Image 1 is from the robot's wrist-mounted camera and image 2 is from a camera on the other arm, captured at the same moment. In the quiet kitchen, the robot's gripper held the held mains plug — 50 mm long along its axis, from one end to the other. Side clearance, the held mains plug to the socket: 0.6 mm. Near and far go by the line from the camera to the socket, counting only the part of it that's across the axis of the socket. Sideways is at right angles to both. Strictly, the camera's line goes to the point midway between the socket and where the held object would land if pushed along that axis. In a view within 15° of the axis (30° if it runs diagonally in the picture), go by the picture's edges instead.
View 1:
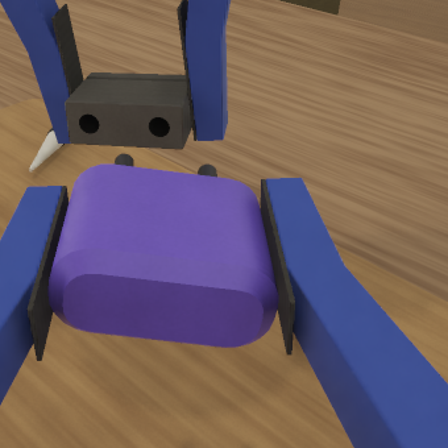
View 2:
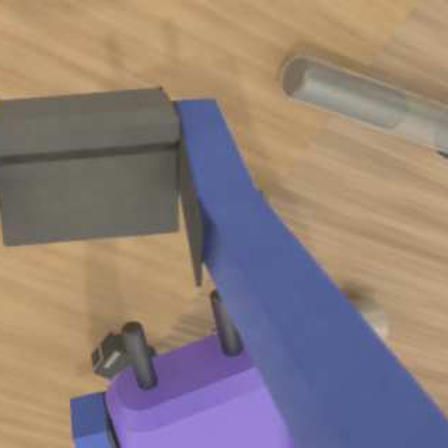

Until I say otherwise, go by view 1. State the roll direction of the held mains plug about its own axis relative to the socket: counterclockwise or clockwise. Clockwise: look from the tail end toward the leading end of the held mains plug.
clockwise

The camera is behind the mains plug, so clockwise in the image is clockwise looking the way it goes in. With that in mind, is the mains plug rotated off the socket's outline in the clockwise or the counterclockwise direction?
It's rotated off in the clockwise direction.

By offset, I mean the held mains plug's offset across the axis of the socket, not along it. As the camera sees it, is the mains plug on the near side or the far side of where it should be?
the near side

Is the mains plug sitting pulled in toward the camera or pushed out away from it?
Pulled in toward the camera, 8.1 mm.

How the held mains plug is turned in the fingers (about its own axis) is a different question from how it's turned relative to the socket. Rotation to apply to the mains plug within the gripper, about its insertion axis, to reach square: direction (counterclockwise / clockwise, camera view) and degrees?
counterclockwise, 10°

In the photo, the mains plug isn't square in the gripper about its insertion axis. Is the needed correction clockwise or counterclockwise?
Counterclockwise

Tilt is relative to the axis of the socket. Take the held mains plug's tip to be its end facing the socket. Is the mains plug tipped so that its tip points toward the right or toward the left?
Its tip points toward the left.
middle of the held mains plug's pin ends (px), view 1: (165, 166)
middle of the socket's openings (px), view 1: (123, 125)
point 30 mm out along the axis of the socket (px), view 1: (88, 180)
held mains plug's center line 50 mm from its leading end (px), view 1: (163, 310)
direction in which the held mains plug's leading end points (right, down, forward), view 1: [0.02, -0.49, 0.87]
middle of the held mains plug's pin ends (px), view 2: (175, 310)
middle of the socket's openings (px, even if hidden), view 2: (89, 221)
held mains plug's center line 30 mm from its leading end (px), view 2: (203, 413)
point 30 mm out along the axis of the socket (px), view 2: (97, 344)
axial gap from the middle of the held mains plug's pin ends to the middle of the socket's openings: 22.3 mm
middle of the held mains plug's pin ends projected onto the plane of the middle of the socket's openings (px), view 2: (175, 215)
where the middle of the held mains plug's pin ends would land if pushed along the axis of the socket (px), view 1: (183, 126)

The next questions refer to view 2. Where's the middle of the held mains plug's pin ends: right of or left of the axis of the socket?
right

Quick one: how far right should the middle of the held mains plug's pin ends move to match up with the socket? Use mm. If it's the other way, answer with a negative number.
-15.9

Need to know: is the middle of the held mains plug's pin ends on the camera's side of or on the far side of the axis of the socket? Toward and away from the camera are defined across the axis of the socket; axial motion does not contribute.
far side

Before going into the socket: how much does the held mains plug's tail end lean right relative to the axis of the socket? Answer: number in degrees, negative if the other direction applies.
11
